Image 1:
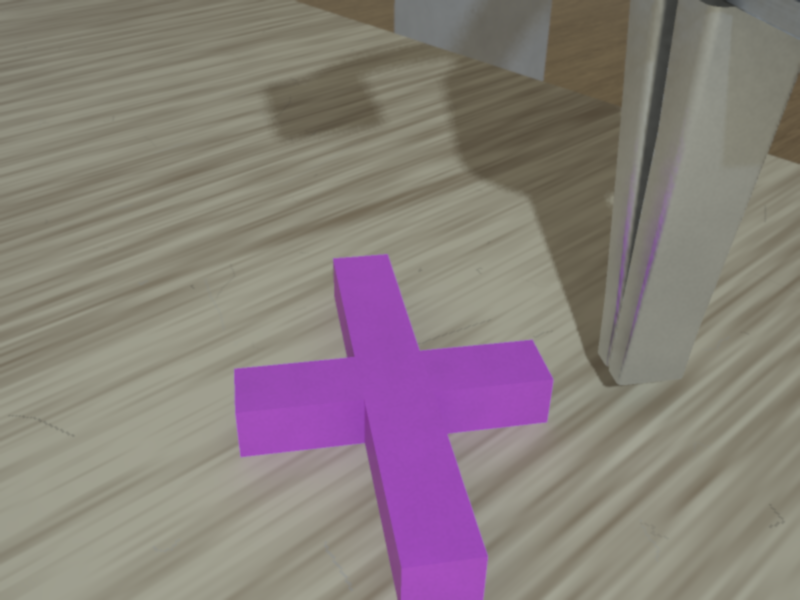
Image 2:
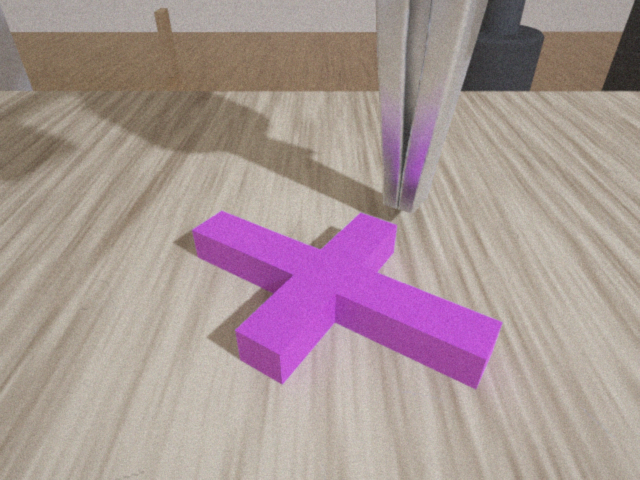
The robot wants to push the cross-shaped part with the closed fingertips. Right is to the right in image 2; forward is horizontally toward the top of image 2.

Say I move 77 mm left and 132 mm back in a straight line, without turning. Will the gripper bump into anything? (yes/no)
yes
